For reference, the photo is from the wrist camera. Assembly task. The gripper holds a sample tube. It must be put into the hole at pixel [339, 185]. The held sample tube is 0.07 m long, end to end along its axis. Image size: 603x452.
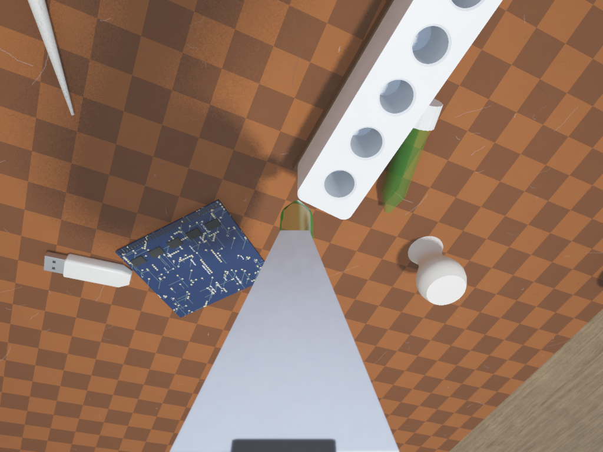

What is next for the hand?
Shift the sample tube 21.4 mm right and 2.3 mm towards the camera. Then push it straight in.
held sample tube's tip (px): [296, 203]
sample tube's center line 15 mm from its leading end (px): [296, 219]
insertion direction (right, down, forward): [0.00, -0.53, 0.85]
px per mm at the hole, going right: 2.0
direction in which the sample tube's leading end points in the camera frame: [0.00, -0.53, 0.85]
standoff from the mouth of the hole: 11.5 mm
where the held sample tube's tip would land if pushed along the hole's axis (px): [297, 192]
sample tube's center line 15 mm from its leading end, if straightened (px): [296, 219]
